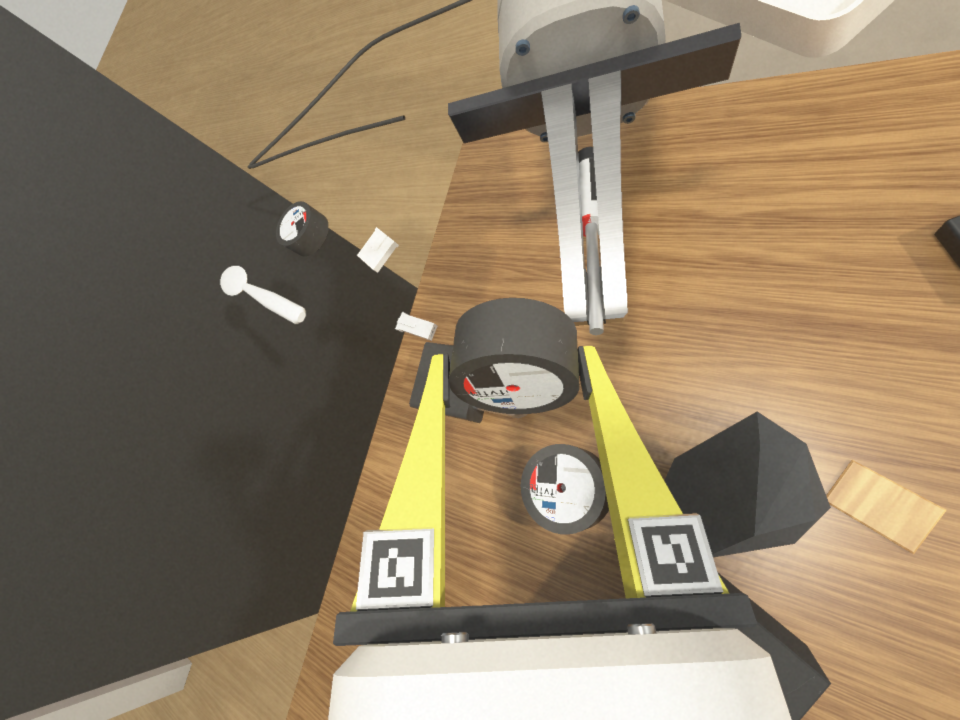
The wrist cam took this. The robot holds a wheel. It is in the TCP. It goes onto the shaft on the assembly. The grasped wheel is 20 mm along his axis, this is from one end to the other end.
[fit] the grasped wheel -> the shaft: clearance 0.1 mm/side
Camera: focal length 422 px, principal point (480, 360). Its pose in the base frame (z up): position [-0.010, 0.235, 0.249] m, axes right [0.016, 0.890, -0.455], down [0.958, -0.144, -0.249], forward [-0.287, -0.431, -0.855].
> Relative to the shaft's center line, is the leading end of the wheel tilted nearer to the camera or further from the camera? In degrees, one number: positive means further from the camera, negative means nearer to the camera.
1
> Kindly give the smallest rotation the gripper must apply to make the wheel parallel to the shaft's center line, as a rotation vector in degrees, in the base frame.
[0, 1, -1]
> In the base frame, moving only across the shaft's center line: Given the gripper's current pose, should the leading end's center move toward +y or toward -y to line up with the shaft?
+y
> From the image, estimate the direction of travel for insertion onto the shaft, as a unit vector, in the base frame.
[-0.97, 0.00, -0.24]
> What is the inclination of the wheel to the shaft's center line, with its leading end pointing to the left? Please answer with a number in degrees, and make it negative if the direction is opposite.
1
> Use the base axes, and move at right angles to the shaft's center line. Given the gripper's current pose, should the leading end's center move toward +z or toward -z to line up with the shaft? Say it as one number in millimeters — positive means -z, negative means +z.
7
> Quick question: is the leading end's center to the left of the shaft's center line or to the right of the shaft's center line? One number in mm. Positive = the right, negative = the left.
-26
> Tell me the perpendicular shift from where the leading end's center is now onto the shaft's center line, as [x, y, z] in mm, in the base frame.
[1.8, 24.5, -7.3]
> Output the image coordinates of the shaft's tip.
(596, 331)
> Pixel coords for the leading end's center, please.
(515, 334)
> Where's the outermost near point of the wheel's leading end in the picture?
(510, 295)
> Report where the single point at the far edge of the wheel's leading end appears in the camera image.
(519, 364)
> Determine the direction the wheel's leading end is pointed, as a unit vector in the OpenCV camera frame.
[0.08, -0.86, 0.51]
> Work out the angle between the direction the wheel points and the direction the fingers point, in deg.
7
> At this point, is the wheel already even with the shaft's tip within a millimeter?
Yes
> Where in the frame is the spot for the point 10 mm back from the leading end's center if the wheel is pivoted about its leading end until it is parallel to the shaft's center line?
(513, 361)
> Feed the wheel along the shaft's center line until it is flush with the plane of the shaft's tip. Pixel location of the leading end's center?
(515, 332)
